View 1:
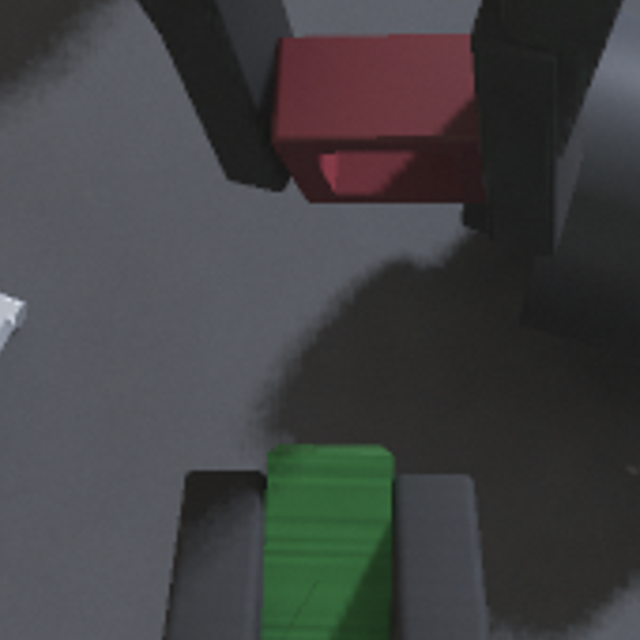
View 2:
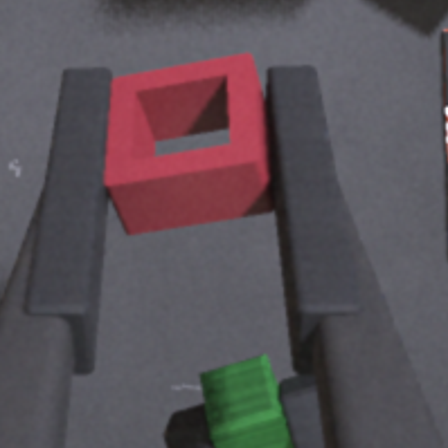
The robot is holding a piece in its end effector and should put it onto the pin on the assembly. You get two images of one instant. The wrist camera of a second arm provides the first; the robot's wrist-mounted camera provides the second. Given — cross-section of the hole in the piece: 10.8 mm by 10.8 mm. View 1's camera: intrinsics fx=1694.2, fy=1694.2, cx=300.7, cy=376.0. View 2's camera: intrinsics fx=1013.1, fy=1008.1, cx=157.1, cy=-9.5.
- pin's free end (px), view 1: (330, 455)
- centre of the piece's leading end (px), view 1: (390, 174)
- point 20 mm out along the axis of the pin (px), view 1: (336, 191)
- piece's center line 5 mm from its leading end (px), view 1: (392, 116)
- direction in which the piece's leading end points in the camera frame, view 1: [-0.05, 0.98, -0.19]
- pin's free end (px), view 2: (237, 390)
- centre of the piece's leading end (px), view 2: (199, 167)
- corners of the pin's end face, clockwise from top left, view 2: (204, 373), (260, 357), (272, 408), (213, 425)
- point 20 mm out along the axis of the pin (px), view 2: (191, 286)
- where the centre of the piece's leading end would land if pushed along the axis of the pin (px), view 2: (252, 304)
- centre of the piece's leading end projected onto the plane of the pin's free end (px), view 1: (384, 483)

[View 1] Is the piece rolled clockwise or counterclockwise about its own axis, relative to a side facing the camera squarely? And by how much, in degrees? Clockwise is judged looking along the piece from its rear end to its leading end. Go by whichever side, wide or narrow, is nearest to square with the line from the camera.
clockwise, 8 degrees

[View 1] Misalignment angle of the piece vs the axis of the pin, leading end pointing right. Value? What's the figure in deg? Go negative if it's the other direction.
-1

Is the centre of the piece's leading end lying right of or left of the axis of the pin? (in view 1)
right

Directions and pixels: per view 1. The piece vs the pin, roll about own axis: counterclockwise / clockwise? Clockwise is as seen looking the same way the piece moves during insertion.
clockwise

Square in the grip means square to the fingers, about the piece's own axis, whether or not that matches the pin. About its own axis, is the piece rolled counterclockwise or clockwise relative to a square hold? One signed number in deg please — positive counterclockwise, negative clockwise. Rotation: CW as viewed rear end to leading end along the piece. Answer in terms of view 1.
0

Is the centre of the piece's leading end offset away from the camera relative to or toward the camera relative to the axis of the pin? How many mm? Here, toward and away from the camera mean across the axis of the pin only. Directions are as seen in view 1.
away, 11.5 mm

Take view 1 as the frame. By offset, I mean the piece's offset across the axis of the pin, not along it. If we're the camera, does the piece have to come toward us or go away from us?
toward us

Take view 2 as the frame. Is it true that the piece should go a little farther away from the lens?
No
